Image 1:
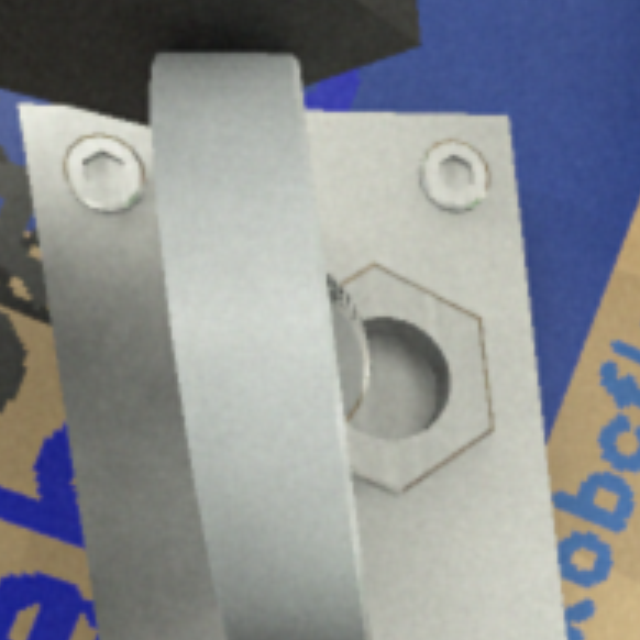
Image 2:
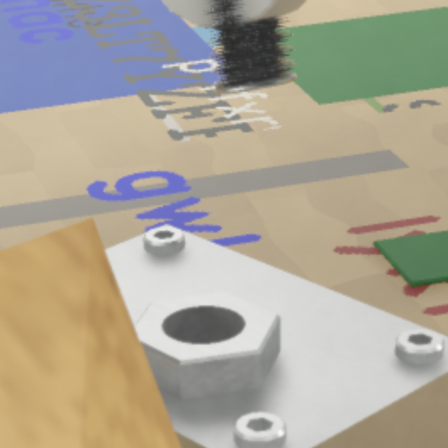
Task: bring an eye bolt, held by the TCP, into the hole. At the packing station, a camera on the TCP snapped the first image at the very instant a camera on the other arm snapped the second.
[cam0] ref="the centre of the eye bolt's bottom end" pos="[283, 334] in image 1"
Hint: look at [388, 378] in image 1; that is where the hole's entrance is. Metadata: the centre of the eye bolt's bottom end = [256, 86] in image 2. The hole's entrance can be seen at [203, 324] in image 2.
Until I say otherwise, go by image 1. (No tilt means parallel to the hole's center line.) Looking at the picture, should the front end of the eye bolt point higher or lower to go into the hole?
lower
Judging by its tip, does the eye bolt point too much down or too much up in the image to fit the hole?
up
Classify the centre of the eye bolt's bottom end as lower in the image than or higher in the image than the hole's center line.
Lower
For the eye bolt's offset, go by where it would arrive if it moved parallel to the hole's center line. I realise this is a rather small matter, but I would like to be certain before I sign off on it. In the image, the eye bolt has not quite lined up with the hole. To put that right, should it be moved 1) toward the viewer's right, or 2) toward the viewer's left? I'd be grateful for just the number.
1
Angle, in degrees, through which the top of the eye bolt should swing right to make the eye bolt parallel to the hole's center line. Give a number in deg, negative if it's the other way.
3
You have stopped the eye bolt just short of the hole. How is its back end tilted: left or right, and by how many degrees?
Left, 3°
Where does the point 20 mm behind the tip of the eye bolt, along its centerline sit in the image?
[278, 387]
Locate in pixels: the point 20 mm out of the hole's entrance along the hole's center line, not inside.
[417, 345]
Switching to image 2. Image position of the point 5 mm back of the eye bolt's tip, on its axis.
[249, 42]
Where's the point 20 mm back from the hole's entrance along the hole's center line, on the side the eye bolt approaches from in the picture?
[198, 167]
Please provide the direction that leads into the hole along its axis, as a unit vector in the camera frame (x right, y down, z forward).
[0.06, 0.83, 0.55]
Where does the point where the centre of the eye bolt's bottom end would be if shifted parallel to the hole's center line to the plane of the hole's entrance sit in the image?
[258, 299]
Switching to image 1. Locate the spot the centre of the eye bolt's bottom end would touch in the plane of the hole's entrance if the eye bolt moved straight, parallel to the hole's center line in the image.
[271, 382]
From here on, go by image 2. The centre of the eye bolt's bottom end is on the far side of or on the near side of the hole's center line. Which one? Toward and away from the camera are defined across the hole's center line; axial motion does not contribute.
Far side
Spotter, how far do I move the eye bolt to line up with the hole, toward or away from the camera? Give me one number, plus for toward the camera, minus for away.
+6.3 mm
